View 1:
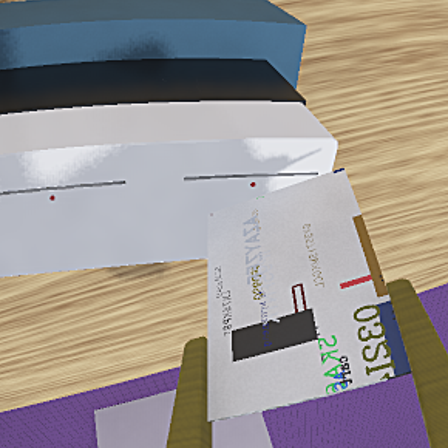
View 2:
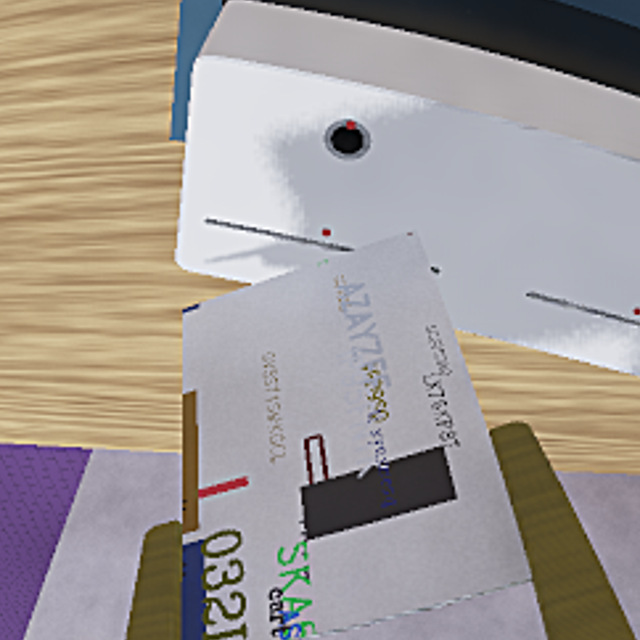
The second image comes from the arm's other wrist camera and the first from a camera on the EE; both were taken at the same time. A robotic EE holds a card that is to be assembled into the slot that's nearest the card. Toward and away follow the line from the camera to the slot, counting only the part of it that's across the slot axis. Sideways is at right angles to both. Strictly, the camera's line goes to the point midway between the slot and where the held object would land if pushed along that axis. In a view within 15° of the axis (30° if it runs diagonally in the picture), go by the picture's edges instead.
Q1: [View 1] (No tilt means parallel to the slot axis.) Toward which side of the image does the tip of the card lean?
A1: Right
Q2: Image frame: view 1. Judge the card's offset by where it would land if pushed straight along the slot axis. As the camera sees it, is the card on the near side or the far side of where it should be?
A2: the far side
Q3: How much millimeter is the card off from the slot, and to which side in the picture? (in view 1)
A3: 4 mm to the right
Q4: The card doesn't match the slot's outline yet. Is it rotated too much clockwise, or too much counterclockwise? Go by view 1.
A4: It's rotated too much counterclockwise.
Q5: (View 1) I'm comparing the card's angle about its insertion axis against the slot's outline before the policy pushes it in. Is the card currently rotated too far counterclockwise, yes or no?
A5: Yes.
